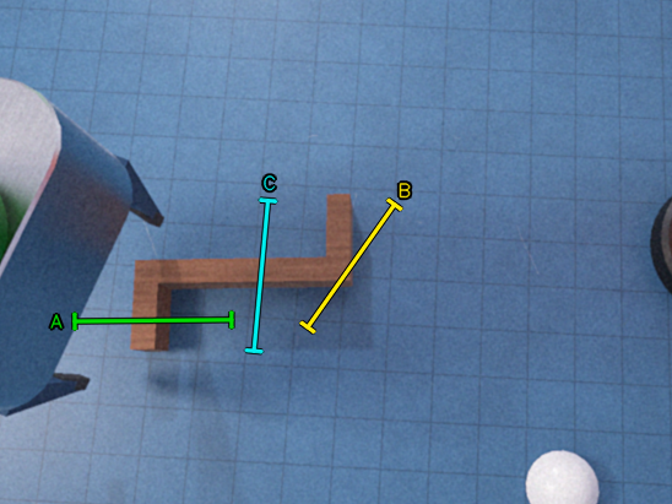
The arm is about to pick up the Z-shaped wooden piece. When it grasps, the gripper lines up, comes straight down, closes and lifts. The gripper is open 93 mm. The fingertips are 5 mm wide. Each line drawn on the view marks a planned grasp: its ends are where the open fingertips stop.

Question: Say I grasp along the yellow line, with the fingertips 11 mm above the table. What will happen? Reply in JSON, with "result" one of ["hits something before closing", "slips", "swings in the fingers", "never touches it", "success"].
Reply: {"result": "slips"}
